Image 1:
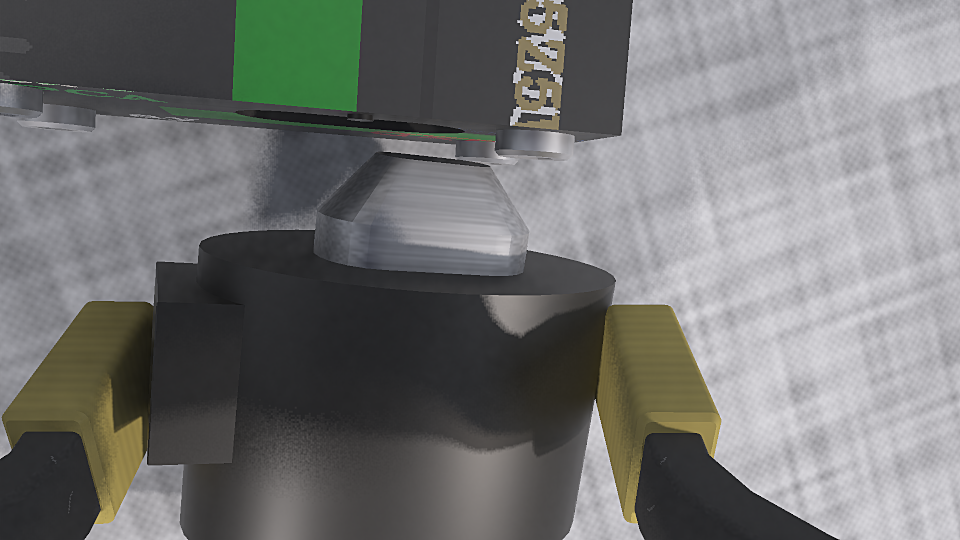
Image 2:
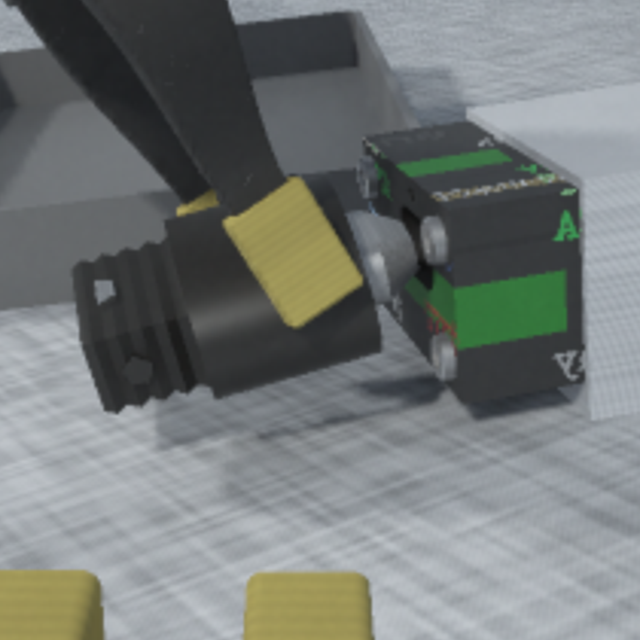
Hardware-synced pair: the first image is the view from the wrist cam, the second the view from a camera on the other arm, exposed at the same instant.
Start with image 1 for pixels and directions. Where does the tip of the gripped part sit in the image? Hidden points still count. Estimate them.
(434, 159)
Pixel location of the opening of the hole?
(352, 122)
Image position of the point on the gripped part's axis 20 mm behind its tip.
(406, 380)
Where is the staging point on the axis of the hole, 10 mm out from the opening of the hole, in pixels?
(346, 238)
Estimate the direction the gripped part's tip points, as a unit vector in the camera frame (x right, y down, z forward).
[0.14, -0.97, -0.21]
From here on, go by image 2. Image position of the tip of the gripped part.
(409, 245)
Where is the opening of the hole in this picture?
(416, 247)
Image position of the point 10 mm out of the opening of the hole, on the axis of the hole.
(351, 258)
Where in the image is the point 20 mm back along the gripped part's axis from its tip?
(275, 283)
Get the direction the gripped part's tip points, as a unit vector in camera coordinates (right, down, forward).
[0.96, -0.28, 0.04]
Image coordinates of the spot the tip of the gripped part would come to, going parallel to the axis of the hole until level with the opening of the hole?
(427, 242)
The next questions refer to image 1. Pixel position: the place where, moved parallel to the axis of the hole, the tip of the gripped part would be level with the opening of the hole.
(436, 127)
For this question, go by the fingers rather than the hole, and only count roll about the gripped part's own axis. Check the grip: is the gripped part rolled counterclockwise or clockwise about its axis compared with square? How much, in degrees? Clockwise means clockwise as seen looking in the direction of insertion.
19.2° clockwise
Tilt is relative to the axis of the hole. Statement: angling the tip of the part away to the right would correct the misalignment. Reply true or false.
false
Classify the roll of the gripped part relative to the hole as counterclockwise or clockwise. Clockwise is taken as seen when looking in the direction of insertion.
Clockwise
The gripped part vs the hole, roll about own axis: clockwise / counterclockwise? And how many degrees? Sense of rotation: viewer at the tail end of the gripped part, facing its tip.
9.0° clockwise
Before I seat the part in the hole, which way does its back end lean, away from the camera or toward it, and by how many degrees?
Away from the camera, by 7.1 degrees.
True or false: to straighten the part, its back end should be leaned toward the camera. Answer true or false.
true
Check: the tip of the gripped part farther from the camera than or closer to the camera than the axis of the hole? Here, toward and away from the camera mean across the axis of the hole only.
Closer
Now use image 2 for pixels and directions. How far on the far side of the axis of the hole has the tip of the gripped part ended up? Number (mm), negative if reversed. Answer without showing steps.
-7.3
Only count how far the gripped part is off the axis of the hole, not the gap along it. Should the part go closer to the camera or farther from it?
Farther
